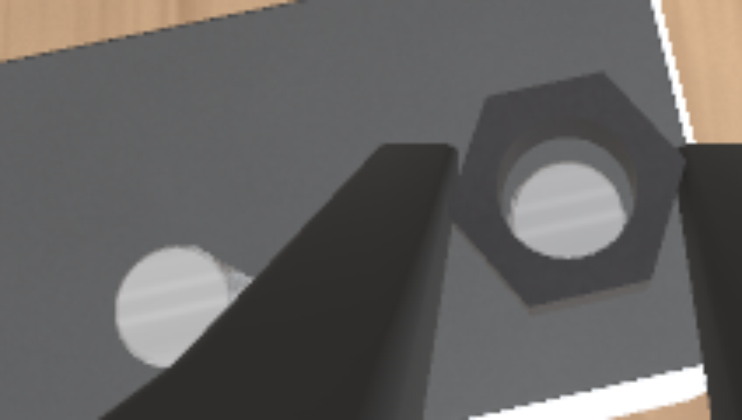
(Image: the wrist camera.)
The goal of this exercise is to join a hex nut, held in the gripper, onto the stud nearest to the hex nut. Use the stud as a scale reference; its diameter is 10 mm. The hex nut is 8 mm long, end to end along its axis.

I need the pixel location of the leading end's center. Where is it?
(567, 203)
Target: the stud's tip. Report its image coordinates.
(567, 217)
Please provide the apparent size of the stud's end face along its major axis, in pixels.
114
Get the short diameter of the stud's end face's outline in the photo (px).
111
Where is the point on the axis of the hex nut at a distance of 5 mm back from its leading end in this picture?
(567, 193)
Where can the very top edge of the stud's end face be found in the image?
(567, 160)
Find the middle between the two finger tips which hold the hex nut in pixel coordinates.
(566, 166)
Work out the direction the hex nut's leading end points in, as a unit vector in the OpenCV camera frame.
[0.00, 0.36, 0.93]
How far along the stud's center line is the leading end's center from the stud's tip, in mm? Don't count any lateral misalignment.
Can't tell exactly from nearly end-on: probably 0 to 10 mm. A look from the side would settle it.
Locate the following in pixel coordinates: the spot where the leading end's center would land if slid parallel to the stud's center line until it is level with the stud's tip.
(567, 217)
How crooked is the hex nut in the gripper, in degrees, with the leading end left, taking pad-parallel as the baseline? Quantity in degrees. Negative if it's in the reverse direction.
-0.3
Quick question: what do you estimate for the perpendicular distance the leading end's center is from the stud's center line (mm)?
0.0
